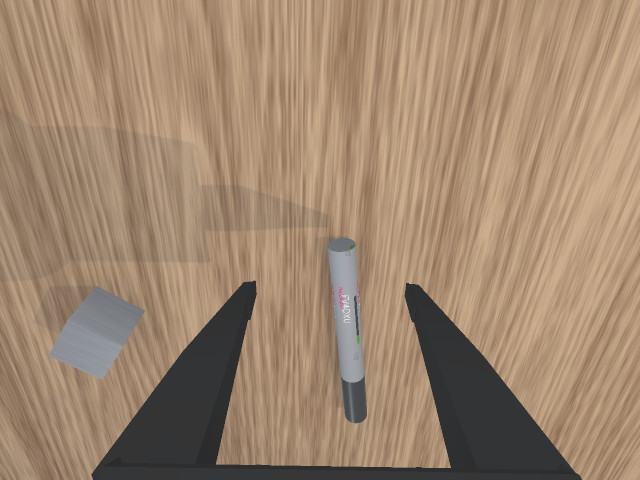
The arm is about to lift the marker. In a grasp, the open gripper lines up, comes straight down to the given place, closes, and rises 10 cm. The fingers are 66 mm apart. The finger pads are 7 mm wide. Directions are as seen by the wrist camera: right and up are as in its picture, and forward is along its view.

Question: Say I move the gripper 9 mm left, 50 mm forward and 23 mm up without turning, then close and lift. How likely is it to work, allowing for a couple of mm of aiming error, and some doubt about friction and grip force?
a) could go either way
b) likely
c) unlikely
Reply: c

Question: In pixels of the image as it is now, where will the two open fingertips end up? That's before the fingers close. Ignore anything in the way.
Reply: (253, 235) and (370, 237)

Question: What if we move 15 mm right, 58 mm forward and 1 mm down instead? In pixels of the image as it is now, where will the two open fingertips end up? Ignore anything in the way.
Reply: (297, 278) and (410, 279)

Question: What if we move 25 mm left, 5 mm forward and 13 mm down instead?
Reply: (202, 313) and (347, 315)
